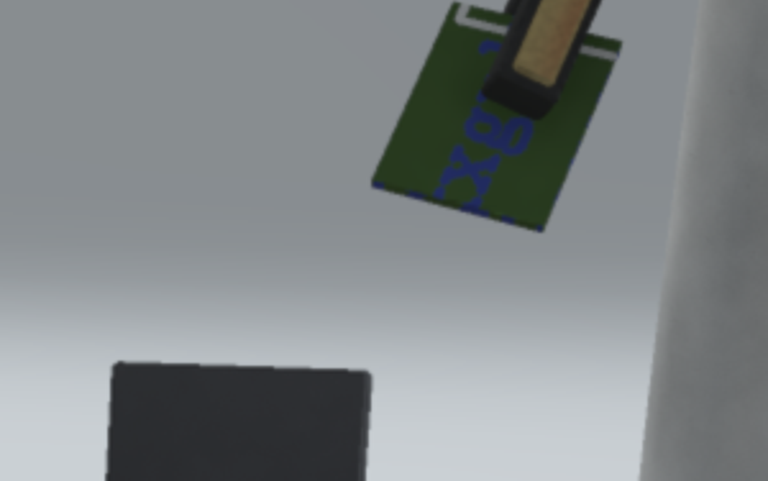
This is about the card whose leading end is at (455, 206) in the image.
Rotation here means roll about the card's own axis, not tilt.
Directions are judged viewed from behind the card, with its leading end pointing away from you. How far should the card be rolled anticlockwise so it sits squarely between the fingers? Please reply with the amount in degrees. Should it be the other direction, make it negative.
+20
